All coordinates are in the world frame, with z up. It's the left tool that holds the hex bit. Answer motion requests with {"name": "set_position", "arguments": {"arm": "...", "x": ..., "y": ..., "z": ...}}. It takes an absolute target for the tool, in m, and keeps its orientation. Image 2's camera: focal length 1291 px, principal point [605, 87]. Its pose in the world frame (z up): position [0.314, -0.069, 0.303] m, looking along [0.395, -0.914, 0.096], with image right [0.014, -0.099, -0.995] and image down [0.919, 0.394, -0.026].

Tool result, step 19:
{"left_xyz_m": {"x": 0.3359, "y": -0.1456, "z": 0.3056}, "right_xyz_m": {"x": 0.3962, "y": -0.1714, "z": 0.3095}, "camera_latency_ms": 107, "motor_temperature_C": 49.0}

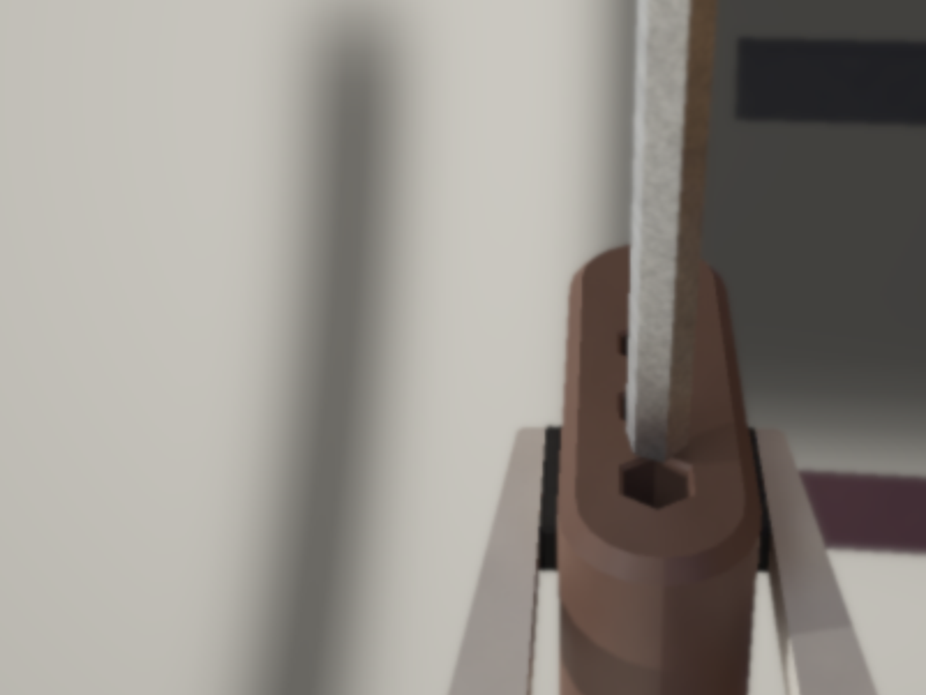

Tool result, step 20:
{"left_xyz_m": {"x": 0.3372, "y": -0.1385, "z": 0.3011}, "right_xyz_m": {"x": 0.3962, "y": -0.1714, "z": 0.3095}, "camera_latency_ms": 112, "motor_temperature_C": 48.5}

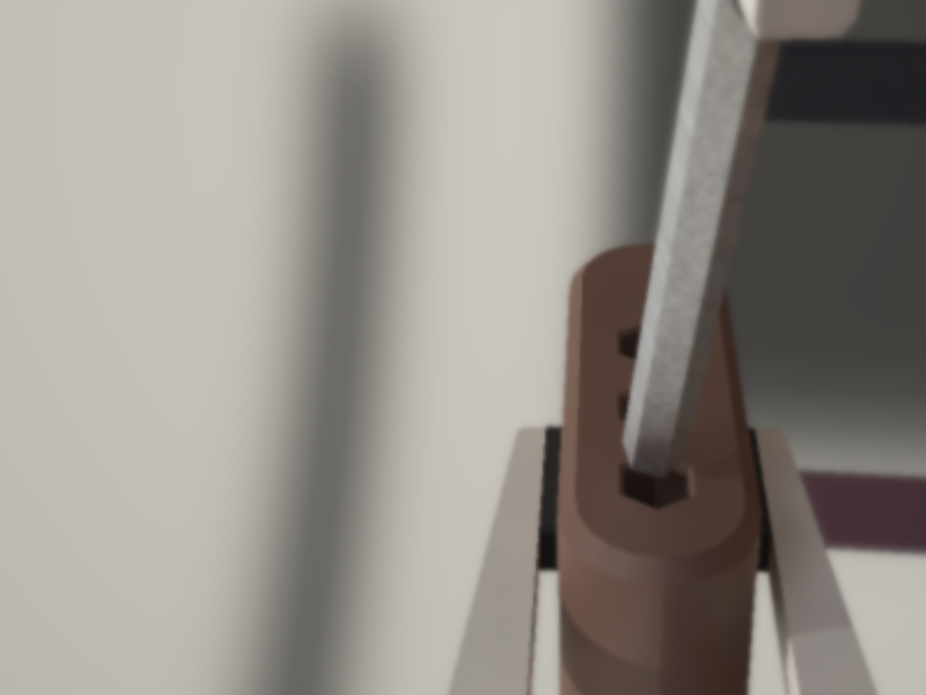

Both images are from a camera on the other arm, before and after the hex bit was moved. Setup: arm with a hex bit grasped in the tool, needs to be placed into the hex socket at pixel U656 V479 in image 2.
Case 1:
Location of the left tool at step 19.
{"x": 0.3359, "y": -0.1456, "z": 0.3056}
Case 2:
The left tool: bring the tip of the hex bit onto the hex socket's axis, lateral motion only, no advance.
{"name": "set_position", "arguments": {"arm": "left", "x": 0.3372, "y": -0.1368, "z": 0.3007}}
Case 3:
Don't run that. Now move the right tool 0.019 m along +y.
{"name": "set_position", "arguments": {"arm": "right", "x": 0.3962, "y": -0.1524, "z": 0.3095}}
